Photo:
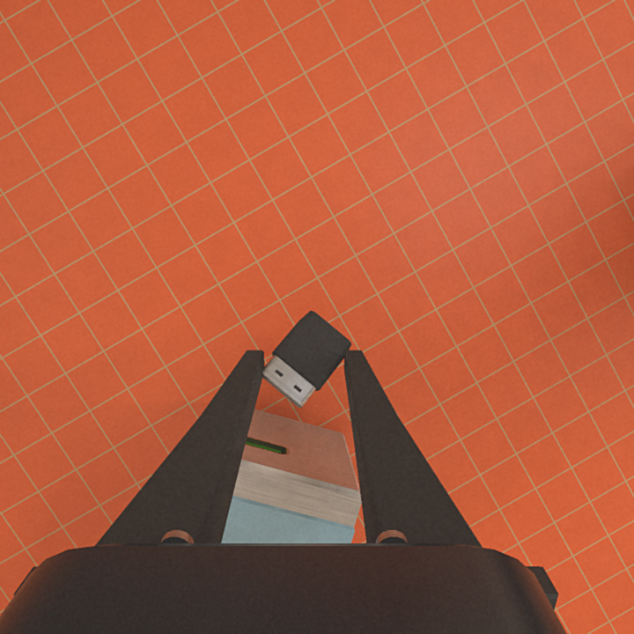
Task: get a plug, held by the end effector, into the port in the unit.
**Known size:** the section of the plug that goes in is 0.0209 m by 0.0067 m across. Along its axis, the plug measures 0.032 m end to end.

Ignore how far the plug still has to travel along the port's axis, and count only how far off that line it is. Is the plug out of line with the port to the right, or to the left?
right

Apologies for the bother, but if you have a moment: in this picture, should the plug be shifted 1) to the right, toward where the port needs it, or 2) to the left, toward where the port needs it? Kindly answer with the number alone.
2

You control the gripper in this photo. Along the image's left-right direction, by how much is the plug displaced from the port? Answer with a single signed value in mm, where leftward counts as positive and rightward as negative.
-1.5 mm

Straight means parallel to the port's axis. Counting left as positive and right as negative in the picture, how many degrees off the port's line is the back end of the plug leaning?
-23°

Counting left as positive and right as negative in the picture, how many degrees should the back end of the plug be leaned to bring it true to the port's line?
23°

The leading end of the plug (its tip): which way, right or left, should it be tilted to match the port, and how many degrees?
Right, 23°

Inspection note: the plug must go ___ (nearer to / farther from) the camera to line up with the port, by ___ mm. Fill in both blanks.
Nearer to, 2.7 mm

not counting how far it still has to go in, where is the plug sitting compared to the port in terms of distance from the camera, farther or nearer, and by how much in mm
farther, 2.7 mm

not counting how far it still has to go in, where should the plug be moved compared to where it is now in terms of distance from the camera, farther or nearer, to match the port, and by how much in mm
nearer, 2.7 mm

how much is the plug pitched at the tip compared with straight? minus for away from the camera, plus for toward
+24°

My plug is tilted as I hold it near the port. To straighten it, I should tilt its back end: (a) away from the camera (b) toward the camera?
b

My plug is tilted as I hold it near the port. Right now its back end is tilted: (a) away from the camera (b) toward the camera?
a
